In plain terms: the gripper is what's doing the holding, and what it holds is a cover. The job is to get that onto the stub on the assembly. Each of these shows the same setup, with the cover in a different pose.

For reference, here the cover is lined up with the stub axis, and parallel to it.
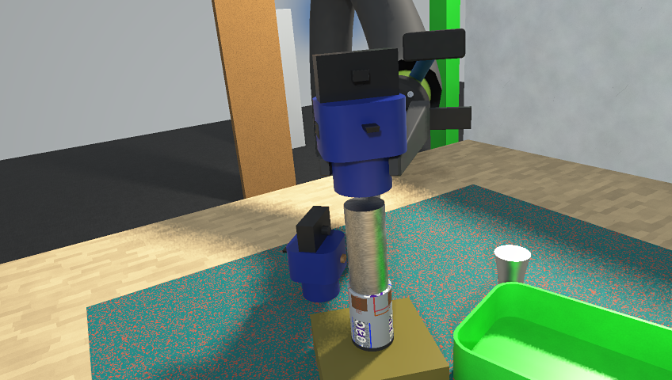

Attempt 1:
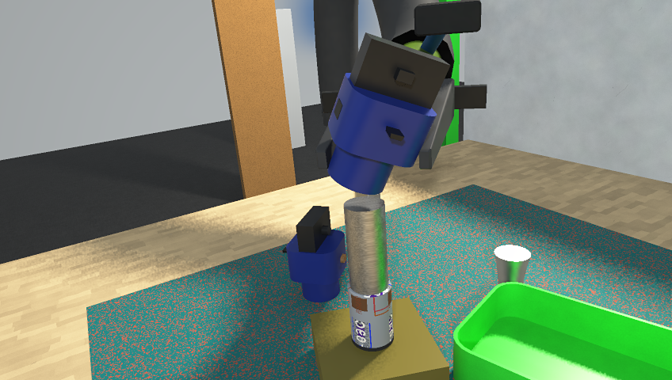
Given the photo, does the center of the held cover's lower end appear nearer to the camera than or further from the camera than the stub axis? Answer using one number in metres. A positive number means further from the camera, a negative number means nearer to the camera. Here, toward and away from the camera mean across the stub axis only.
-0.004

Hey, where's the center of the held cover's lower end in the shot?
(355, 178)

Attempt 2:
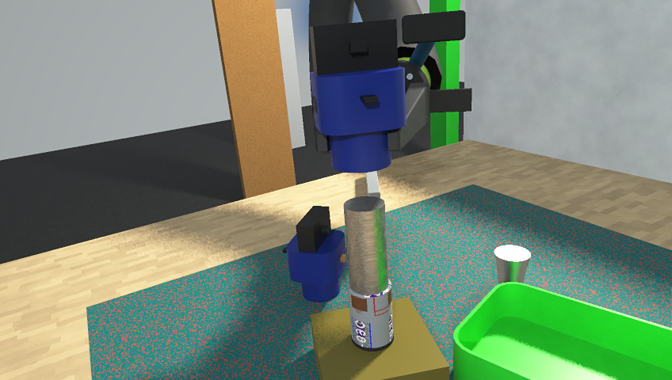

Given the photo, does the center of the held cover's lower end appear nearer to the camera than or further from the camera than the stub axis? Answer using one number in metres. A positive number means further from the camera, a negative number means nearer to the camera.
0.000

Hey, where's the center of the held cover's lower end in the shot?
(361, 164)
